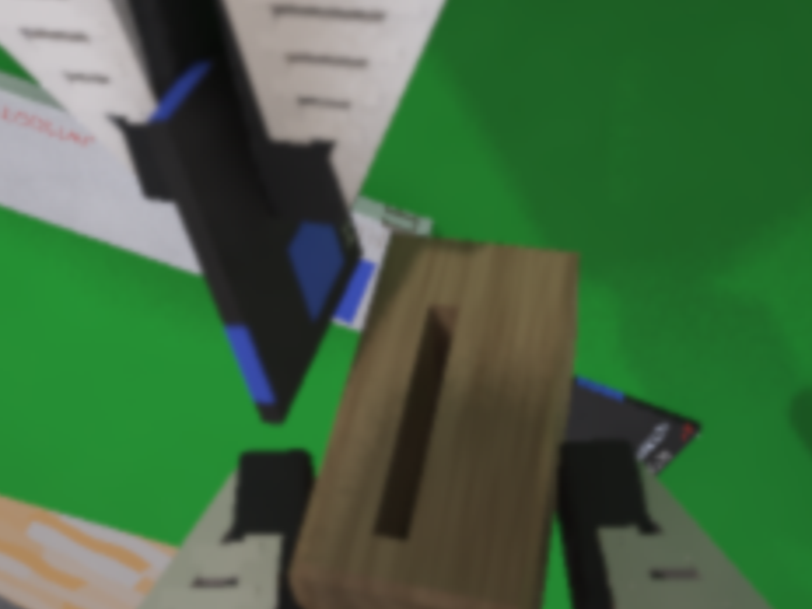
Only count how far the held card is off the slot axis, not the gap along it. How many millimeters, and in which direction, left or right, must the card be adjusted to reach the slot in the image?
8.1 mm, right
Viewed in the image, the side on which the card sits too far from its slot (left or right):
Left
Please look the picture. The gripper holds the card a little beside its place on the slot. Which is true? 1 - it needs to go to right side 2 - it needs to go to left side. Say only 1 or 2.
1
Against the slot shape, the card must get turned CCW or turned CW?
CCW
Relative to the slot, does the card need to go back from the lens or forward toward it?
Forward toward the lens, 9.1 mm.
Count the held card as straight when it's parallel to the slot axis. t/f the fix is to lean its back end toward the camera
true
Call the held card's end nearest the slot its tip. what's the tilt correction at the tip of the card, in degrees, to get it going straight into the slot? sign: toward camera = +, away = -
-13.3°
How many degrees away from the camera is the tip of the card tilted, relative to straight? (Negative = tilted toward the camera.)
-13.3°
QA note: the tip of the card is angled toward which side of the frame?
Right
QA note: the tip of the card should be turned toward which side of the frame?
Left
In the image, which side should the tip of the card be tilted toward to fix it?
Left
